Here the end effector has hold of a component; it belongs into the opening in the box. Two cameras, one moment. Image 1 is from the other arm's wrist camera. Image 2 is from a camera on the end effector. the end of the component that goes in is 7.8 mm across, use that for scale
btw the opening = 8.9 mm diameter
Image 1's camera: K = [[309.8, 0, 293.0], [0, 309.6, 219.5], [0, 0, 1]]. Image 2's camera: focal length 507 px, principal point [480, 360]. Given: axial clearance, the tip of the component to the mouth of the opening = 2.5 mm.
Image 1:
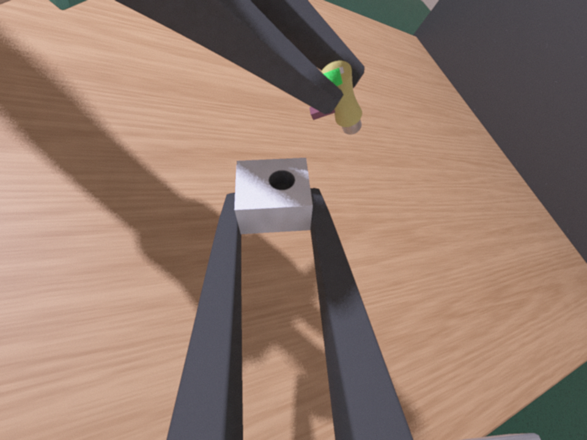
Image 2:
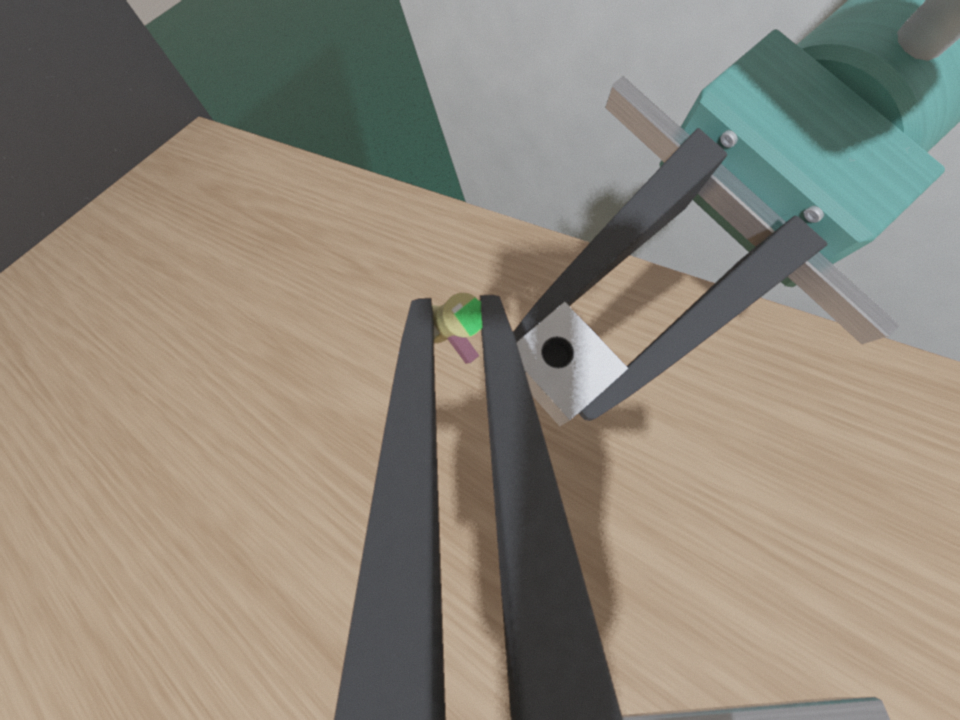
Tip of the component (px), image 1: [352, 126]
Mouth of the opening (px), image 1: [281, 180]
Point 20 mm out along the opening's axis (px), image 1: [280, 136]
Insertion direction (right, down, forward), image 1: [-0.01, 0.55, 0.83]
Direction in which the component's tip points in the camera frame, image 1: [0.36, 0.34, 0.87]
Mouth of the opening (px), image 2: [557, 352]
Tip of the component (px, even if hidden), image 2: [427, 327]
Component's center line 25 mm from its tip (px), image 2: [459, 316]
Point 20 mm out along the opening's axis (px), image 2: [571, 332]
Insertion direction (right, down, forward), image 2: [-0.02, 0.23, 0.97]
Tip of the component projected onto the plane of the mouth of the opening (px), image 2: [428, 329]
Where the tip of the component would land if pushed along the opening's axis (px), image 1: [351, 131]

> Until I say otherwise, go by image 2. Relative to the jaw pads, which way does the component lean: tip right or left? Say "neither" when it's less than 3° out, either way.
Left

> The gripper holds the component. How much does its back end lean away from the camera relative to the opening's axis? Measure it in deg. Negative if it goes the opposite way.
-6

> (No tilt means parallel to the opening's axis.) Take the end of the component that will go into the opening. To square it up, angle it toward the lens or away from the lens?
Toward the lens

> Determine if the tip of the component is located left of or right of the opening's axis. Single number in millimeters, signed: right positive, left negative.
-38

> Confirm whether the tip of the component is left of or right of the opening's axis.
Left

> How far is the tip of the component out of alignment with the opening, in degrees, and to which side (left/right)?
24 degrees, left

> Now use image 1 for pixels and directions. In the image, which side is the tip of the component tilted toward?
Right

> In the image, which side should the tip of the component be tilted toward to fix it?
Left
